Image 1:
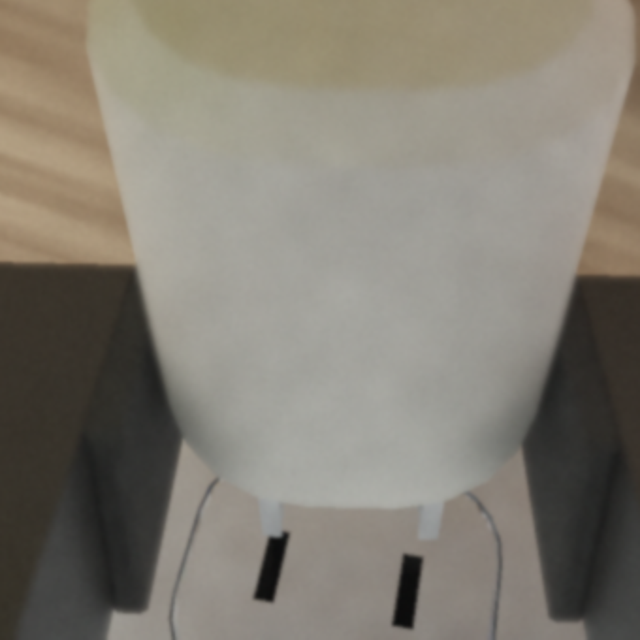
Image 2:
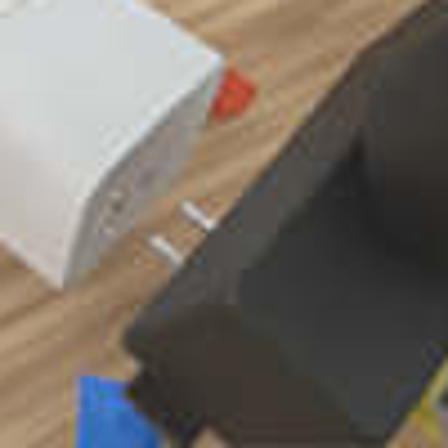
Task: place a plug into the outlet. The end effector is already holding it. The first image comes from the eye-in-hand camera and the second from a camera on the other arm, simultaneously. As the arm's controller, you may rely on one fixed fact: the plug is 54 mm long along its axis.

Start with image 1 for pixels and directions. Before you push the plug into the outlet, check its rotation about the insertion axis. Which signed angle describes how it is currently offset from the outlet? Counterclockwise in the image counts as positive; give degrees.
+10°
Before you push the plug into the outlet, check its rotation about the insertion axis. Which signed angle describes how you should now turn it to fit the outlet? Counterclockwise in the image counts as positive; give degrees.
-10°
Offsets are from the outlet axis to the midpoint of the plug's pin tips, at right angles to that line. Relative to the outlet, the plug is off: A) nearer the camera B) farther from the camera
B
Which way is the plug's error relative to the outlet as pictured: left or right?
Right
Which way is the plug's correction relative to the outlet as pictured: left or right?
Left
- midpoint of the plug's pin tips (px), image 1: (351, 503)
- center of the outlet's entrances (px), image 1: (339, 577)
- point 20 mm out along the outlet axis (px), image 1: (340, 476)
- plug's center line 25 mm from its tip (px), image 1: (354, 334)
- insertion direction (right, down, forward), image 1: [-0.02, 0.67, 0.74]
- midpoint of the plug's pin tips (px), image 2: (167, 225)
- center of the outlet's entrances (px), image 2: (133, 192)
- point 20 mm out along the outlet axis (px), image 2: (192, 238)
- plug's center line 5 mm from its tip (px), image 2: (181, 237)
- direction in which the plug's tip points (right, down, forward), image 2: [-0.74, -0.62, 0.27]
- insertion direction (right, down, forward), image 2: [-0.74, -0.62, 0.27]
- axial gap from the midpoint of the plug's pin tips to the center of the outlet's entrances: 12.4 mm
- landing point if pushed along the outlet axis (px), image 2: (130, 197)
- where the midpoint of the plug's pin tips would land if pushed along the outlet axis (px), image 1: (349, 562)
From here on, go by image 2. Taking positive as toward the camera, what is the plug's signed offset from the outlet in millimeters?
-1.0 mm
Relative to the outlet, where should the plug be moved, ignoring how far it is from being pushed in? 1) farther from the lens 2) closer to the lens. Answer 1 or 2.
2
